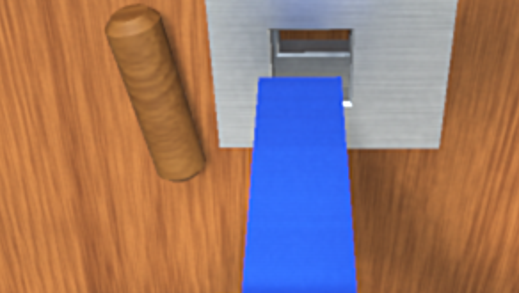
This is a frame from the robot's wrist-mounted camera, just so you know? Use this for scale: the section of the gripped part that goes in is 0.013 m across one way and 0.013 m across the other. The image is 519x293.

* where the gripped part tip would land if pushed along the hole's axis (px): (302, 80)
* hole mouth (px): (310, 68)
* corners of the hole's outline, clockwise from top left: (269, 31), (351, 31), (349, 103), (272, 103)
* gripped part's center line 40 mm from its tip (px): (299, 279)
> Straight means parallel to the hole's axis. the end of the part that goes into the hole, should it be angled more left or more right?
right
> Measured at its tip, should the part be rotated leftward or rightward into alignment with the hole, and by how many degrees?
Rightward, 2°
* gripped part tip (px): (299, 113)
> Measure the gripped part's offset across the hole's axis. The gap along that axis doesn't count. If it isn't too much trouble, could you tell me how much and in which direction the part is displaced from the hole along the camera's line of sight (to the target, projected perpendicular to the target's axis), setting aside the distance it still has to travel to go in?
2.3 mm away from the camera
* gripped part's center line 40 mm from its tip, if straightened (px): (287, 282)
